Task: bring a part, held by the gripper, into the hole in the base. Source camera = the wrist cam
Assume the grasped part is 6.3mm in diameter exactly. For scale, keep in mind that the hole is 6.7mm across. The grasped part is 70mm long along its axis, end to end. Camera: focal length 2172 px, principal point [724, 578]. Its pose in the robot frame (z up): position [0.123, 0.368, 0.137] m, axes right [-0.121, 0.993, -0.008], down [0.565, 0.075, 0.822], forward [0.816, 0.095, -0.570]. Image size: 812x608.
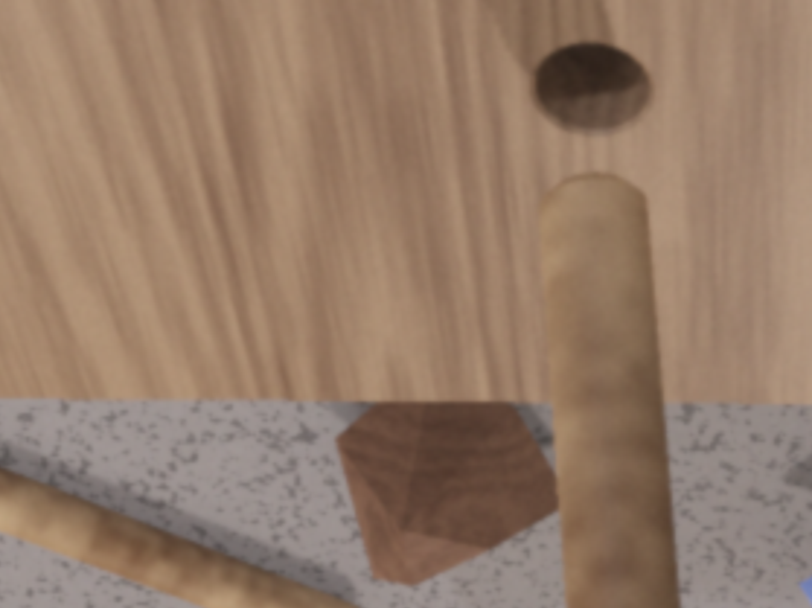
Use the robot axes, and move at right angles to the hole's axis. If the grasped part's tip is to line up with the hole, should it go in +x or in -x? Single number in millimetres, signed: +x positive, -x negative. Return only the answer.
-2.7
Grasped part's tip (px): [592, 190]
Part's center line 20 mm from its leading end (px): [616, 516]
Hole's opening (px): [592, 90]
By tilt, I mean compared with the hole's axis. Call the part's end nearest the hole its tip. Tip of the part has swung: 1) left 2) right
1
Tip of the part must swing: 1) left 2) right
2
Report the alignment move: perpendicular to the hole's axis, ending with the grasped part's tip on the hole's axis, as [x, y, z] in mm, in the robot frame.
[-2.7, -0.4, 0.0]
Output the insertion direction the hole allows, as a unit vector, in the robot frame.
[0.00, 0.00, -1.00]
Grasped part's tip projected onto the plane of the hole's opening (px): [596, 125]
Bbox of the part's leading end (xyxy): [553, 172, 630, 208]
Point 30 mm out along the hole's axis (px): [567, 503]
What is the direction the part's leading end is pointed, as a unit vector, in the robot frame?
[-0.29, -0.13, -0.95]
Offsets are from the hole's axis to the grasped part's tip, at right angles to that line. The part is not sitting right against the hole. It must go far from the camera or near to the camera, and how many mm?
Near to the camera, by 2.7 mm.
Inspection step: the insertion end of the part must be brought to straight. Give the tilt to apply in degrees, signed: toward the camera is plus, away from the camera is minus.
-17°
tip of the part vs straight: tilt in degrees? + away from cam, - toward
-17°
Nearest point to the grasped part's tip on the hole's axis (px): [588, 156]
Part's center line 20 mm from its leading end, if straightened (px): [576, 464]
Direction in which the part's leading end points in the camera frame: [-0.09, -0.95, 0.30]
